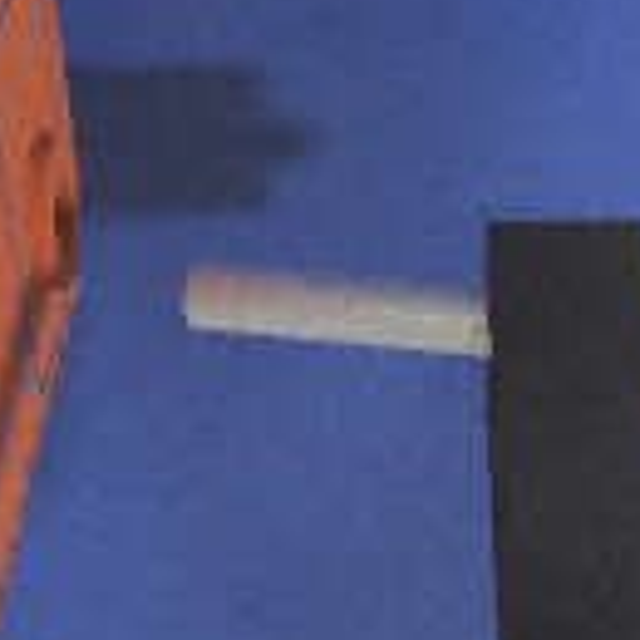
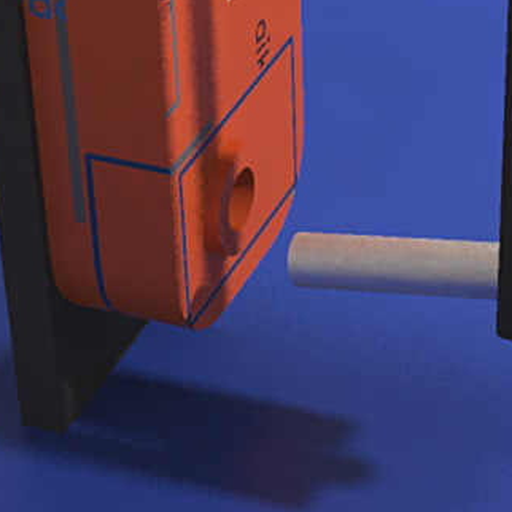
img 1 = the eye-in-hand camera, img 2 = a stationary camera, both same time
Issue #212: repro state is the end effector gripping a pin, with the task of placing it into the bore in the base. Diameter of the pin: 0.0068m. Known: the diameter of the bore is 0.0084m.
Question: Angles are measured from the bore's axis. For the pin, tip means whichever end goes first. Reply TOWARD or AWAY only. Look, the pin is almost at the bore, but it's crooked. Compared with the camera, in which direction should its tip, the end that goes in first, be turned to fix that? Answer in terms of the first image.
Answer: TOWARD

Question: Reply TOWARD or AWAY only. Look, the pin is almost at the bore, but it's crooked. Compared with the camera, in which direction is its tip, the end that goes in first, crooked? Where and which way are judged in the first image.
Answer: AWAY

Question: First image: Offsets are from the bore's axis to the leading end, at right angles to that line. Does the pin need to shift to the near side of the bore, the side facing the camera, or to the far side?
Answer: near

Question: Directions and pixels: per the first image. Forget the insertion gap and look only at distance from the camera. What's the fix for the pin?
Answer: Move it toward the camera.

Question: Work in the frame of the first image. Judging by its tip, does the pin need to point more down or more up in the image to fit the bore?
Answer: down
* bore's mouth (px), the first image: (63, 213)
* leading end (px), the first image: (195, 292)
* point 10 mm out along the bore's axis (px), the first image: (166, 211)
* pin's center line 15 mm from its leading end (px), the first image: (345, 307)
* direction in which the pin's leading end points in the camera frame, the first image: [-0.99, -0.09, 0.07]
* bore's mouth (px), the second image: (241, 199)
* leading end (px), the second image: (299, 259)
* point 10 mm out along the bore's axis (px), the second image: (314, 214)
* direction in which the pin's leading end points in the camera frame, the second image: [-0.90, -0.08, 0.43]
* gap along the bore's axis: 11.8 mm
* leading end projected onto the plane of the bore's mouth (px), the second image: (211, 241)
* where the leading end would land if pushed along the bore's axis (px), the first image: (77, 294)

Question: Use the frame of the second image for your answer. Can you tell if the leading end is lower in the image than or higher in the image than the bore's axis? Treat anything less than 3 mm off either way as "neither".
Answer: lower

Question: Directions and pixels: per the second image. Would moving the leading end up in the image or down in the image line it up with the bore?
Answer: up

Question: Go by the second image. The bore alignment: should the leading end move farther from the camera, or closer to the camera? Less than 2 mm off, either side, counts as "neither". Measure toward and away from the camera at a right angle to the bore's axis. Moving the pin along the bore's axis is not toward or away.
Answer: farther

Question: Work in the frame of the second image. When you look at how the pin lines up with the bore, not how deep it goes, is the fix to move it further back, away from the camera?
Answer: Yes

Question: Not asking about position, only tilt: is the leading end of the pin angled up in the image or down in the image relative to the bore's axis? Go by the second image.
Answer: down

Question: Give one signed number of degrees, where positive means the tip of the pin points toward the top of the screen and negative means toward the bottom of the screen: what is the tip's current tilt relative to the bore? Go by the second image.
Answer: -7.6
